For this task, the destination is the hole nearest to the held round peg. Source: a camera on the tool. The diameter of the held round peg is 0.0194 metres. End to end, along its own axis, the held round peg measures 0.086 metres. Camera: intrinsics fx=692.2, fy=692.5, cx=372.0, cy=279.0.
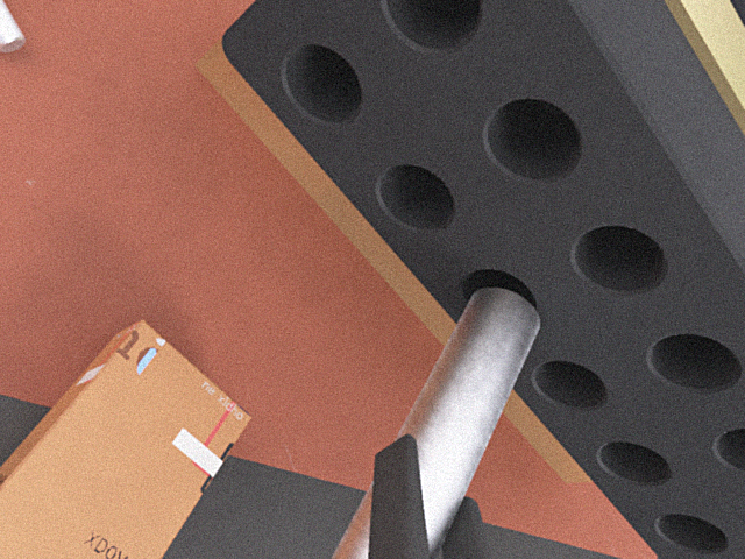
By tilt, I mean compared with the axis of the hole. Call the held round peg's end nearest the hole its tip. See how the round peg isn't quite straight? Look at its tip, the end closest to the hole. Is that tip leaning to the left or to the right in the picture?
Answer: Right
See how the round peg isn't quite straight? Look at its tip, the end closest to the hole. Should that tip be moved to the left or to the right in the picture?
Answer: Left
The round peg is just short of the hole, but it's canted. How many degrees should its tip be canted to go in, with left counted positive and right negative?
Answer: +2°
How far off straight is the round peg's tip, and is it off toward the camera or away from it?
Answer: 5°, toward the camera
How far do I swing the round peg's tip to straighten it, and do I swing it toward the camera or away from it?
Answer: 5°, away from the camera
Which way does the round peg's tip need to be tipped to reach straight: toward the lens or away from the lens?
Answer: Away from the lens, by 5°.
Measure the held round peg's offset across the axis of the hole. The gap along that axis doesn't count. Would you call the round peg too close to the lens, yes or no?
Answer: No
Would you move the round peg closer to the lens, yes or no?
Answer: Yes
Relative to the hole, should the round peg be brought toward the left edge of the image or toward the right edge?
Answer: It should be brought toward the left edge.
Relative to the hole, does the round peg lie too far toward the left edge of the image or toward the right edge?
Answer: It lies too far toward the right edge.
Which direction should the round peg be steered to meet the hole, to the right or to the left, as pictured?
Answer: It should be steered to the left.
